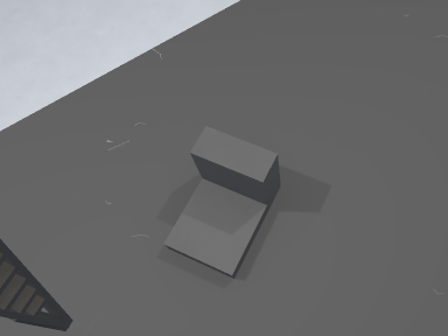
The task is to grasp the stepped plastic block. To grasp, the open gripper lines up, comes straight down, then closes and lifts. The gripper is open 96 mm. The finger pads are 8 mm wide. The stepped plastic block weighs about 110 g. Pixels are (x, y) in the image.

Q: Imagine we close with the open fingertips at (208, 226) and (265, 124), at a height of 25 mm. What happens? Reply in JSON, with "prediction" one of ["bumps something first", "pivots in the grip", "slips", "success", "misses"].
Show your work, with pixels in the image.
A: Way in: clear.
The fingers overlap it by 31 mm from their tips.
Width at the pads: 23 mm
Once gripped, the pads press on it head-on.
Weight: about 110 g
Center of mass: (231, 190), 14 mm horizontally from the middle of where it's gripped
The pads can hold that.
Answer: {"prediction": "success"}
